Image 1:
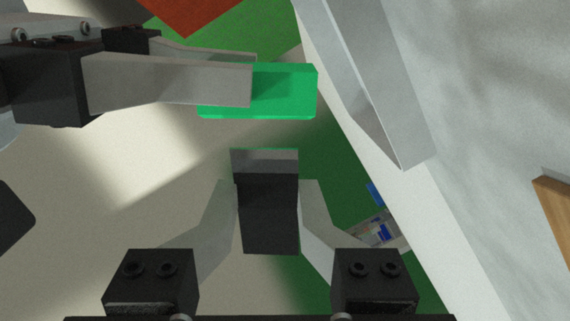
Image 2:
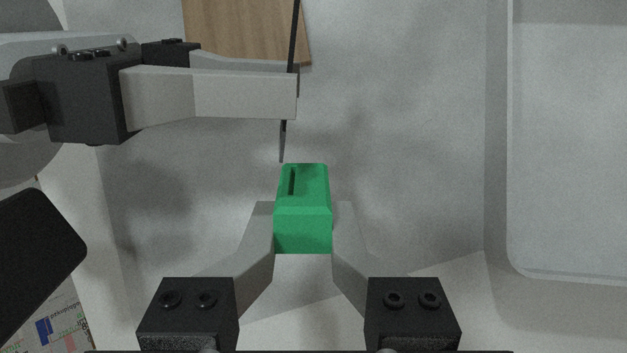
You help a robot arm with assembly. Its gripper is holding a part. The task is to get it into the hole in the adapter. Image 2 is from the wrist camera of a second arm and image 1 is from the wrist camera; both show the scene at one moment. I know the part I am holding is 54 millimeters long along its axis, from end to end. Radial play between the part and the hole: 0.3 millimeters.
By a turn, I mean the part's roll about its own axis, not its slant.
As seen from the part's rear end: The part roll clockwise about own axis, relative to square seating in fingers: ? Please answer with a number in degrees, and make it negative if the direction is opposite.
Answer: -5

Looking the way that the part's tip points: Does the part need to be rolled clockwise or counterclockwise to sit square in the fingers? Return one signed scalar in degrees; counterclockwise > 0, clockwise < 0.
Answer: -5

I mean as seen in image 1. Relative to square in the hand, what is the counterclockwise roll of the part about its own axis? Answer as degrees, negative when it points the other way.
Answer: -5
